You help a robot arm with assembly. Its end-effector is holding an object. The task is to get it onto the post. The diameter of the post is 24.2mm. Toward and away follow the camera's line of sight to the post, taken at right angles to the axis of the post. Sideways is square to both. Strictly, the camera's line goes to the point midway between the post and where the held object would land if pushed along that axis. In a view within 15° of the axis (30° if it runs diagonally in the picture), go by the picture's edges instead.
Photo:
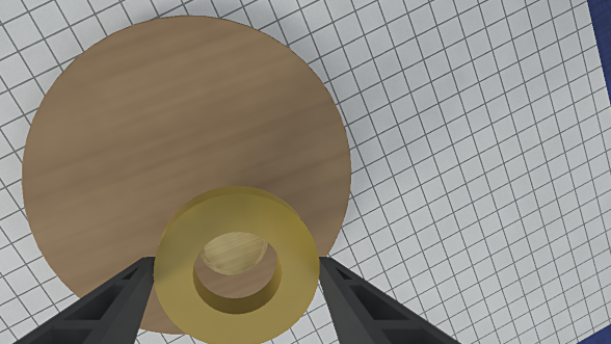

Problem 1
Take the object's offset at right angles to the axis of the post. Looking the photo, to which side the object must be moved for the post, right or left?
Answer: Right
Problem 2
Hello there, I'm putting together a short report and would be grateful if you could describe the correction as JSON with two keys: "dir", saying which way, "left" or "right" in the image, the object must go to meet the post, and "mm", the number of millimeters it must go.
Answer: {"dir": "right", "mm": 1.6}
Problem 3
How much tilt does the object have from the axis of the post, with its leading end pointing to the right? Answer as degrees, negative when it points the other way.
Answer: 5
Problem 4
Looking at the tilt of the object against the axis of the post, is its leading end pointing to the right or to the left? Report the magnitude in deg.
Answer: right, 5°
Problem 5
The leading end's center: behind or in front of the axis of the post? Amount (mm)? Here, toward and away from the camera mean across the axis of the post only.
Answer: behind, 3.9 mm
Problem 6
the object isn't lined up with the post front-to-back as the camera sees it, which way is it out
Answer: back, away from the camera
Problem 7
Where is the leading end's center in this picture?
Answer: x=235, y=260
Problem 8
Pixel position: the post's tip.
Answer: x=234, y=243
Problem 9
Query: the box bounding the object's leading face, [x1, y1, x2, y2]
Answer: [157, 185, 311, 329]
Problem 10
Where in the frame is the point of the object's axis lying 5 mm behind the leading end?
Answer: x=236, y=267
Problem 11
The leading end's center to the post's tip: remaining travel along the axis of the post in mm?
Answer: 3.8 mm
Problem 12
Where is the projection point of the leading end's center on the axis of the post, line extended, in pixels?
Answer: x=236, y=248
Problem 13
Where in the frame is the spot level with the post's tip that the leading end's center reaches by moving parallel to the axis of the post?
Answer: x=233, y=255
